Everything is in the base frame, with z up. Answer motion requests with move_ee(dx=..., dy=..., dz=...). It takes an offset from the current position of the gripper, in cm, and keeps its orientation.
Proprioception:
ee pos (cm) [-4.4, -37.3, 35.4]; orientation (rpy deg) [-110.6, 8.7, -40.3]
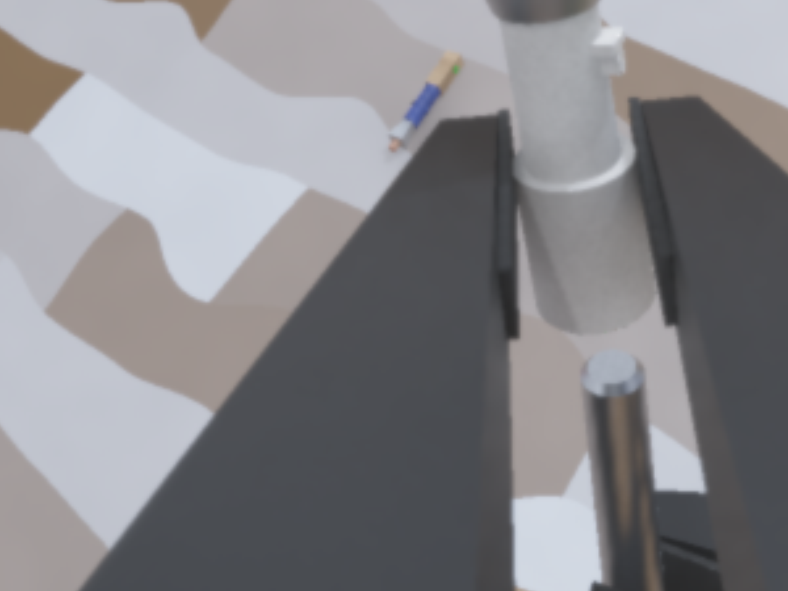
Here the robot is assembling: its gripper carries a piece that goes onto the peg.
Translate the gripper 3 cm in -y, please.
move_ee(dx=0.0, dy=-3.0, dz=0.0)
